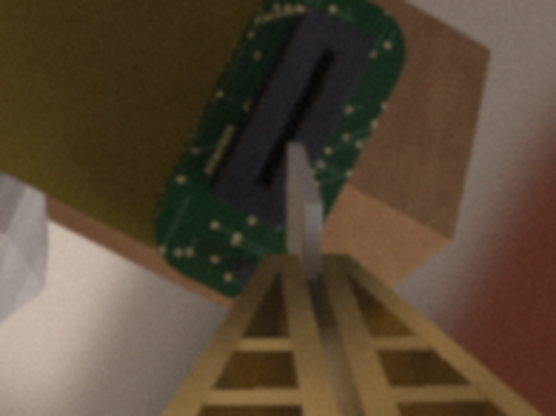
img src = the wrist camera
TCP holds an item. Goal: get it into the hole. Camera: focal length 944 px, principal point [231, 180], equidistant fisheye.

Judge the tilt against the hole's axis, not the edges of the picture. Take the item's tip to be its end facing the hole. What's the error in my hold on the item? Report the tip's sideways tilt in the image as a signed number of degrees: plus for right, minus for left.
5.3°
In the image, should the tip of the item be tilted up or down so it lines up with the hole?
down
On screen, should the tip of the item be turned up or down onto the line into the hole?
down
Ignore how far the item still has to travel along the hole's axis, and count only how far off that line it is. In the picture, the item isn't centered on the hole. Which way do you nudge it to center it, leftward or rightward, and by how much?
Rightward, 2.0 mm
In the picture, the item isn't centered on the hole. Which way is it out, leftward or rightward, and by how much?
Leftward, 2.0 mm
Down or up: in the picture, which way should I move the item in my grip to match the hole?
up
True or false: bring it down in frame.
False
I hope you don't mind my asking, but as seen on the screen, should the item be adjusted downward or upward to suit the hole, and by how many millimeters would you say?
Upward, 15.0 mm
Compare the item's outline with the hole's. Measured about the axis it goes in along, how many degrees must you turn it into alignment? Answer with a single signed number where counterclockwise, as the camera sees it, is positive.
-27.9 degrees
